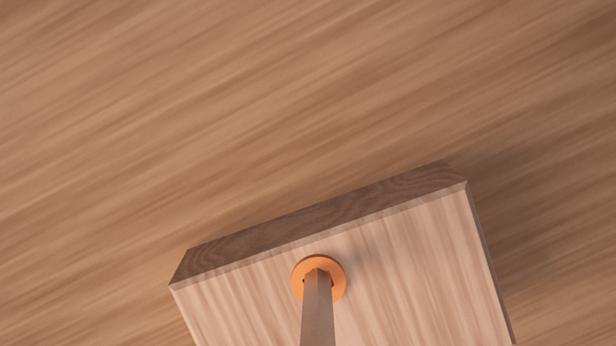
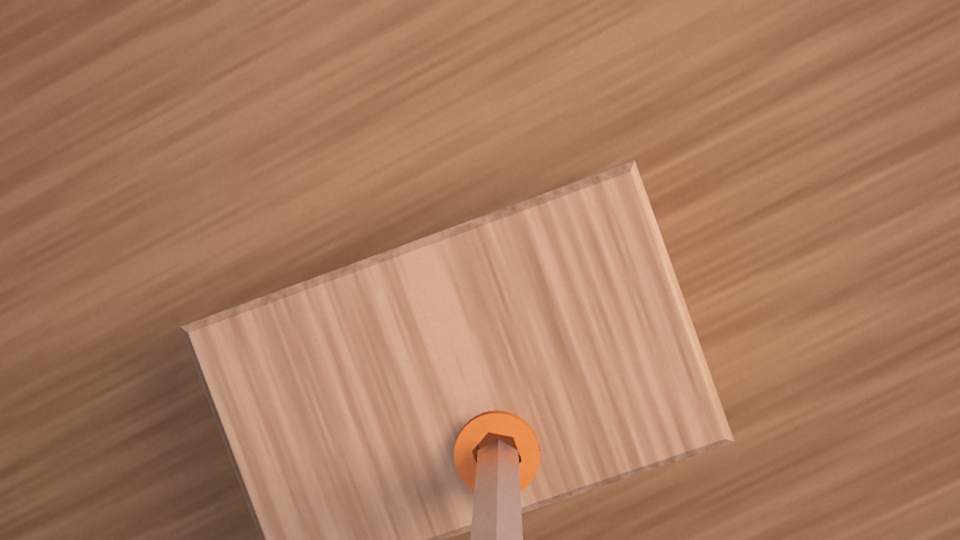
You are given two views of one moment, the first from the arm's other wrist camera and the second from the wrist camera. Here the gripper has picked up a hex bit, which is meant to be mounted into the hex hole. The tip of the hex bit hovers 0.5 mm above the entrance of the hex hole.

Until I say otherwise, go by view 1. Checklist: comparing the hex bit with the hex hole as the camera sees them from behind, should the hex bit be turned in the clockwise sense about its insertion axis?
No

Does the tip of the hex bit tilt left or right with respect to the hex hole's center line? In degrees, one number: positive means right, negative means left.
+1

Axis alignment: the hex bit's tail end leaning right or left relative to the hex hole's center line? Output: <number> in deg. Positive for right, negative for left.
-1

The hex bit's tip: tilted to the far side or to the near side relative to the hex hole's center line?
Far side

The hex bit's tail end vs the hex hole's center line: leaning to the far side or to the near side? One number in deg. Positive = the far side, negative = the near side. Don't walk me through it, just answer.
-5

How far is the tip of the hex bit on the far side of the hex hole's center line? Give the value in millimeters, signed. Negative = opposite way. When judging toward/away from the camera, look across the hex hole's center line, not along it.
-1

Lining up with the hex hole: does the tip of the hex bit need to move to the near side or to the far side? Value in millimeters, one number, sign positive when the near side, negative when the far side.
-1
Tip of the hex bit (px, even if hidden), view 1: (317, 280)
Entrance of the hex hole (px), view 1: (318, 282)
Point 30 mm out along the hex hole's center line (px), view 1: (321, 332)
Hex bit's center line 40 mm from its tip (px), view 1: (317, 339)
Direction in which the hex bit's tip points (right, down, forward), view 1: [0.02, -0.16, 0.99]
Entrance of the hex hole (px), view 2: (496, 455)
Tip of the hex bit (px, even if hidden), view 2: (498, 460)
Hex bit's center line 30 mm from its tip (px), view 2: (496, 526)
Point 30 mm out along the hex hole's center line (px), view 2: (490, 505)
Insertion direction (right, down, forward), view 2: [0.06, -0.06, 1.00]
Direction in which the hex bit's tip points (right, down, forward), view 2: [0.03, -0.14, 0.99]
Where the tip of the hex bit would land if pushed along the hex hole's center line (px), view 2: (498, 459)
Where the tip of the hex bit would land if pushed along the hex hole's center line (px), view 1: (317, 280)
